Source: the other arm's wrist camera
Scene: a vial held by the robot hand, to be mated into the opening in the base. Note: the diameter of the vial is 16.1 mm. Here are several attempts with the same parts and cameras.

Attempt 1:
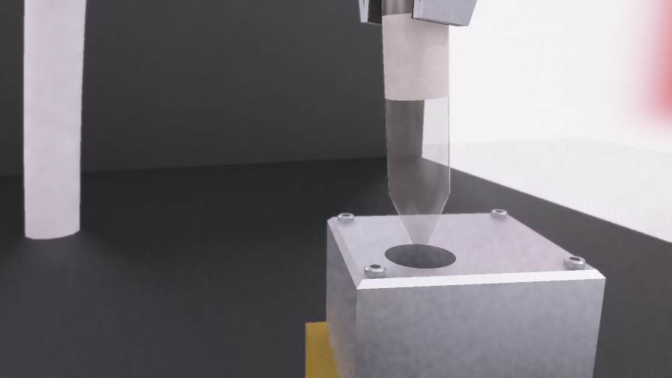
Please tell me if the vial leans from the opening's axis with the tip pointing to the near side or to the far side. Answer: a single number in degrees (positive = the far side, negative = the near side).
3

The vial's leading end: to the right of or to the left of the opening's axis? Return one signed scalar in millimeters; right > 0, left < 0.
-0.1

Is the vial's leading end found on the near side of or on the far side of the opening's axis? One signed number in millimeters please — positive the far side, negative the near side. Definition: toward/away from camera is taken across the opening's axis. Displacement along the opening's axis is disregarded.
3.0
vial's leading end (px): (420, 243)
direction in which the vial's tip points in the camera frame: [0.06, 0.96, 0.27]

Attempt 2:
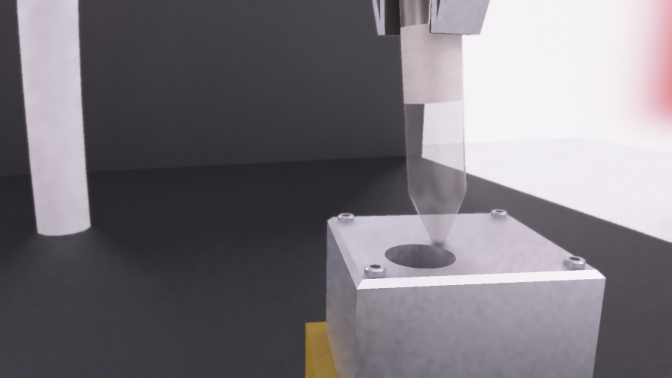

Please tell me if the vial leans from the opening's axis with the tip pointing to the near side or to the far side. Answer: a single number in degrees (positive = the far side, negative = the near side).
0

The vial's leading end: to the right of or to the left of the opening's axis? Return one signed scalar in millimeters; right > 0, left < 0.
4.9

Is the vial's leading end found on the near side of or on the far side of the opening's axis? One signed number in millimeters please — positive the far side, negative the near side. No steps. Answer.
12.4
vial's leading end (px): (438, 240)
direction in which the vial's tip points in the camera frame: [0.07, 0.98, 0.21]

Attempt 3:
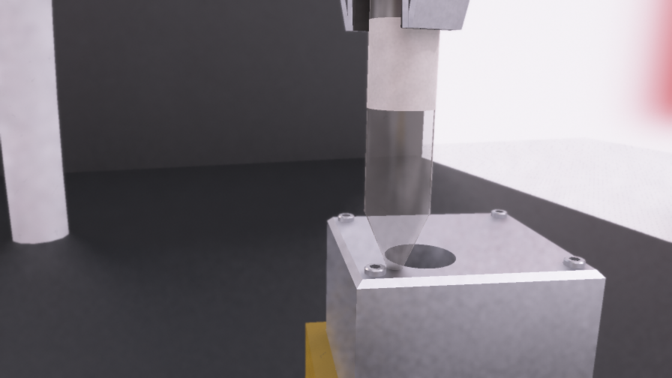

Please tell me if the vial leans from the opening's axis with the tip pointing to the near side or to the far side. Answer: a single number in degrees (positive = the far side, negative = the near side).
0

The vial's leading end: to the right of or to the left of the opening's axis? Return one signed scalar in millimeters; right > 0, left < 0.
-6.4

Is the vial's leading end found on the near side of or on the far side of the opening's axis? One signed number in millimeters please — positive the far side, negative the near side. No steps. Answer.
-10.1
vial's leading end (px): (394, 267)
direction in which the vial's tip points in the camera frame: [-0.01, 0.97, 0.23]
